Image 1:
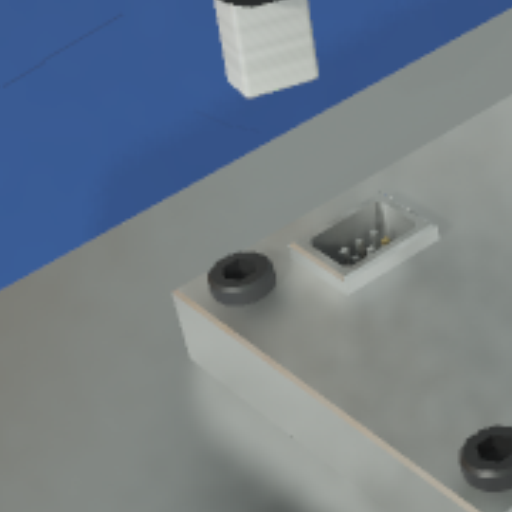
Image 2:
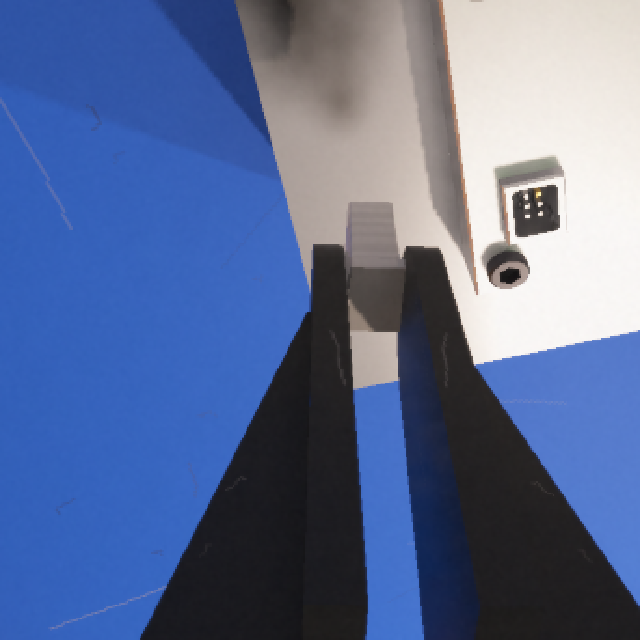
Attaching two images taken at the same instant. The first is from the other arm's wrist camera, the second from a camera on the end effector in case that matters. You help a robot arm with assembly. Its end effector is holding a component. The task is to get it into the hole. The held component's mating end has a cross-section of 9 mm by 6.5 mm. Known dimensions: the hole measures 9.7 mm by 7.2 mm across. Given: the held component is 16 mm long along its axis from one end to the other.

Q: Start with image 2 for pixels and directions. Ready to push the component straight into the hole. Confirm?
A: Not yet. Swing the component's back end 3° to the right and 7° away from the viewer, pivoting on its leading end. Roll it 13° anticlockwise, as seen from its back end. Move the component 25 mm to the right and 12 mm away from the viewer. Then guide it straight in.
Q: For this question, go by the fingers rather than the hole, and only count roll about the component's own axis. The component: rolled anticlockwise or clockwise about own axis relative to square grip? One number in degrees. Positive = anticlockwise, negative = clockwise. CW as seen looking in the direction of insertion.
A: 0
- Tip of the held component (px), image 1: (273, 79)
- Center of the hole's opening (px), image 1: (362, 233)
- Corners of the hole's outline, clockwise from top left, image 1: (305, 241), (377, 199), (419, 224), (346, 268)
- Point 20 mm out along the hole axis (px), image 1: (328, 72)
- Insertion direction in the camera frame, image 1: [0.12, 0.81, 0.57]
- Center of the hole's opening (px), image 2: (536, 211)
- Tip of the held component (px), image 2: (368, 226)
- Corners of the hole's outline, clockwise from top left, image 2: (511, 192), (557, 182), (560, 230), (515, 239)
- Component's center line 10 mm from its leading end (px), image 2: (372, 269)
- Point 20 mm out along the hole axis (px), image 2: (580, 306)
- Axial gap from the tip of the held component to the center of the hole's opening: 5 mm
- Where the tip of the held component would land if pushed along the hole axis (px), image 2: (364, 206)
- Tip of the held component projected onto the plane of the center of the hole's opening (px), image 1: (281, 113)
